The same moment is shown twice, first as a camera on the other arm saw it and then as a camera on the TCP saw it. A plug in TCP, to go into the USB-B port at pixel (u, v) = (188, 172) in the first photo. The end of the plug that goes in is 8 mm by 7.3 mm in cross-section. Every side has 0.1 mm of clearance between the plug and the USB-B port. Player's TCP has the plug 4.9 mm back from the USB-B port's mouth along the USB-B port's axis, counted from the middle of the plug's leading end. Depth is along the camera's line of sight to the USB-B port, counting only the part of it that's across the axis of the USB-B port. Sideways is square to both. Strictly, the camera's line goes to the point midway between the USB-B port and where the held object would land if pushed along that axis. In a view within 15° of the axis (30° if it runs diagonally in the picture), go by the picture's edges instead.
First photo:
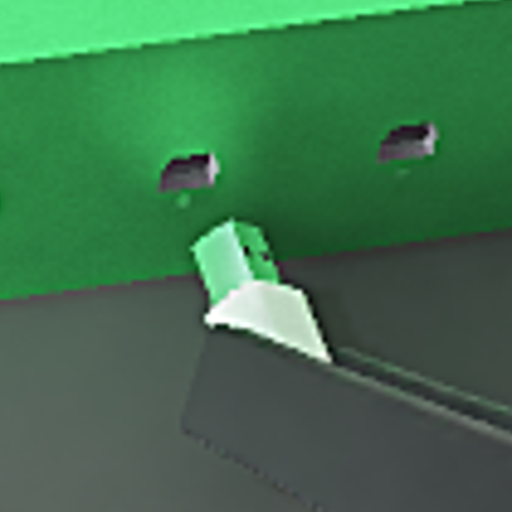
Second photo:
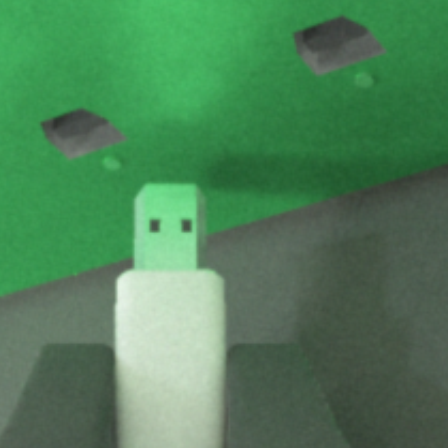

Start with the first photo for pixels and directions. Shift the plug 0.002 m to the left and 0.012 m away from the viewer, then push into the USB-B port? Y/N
No. That move goes the wrong way. Tilt the plug's back end 3 degrees toward the viewer, pivoting on its leading end. Turn it 33 degrees anticlockwise, as seen from its back end. Shift the plug 0.002 m to the left and 0.012 m toward the viewer. Then push it straight in.
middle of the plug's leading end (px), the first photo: [228, 237]
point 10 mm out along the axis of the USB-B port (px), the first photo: [207, 225]
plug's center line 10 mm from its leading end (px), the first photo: [249, 291]
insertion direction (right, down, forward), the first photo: [-0.13, -0.77, 0.62]
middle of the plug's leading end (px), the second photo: [170, 200]
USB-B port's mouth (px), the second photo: [79, 132]
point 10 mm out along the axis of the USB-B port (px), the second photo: [72, 206]
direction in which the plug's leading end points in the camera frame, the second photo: [0.00, -0.83, 0.55]
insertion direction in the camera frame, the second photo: [0.05, -0.82, 0.57]
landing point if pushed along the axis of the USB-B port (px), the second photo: [172, 165]
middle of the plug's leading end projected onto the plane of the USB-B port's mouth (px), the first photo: [219, 212]
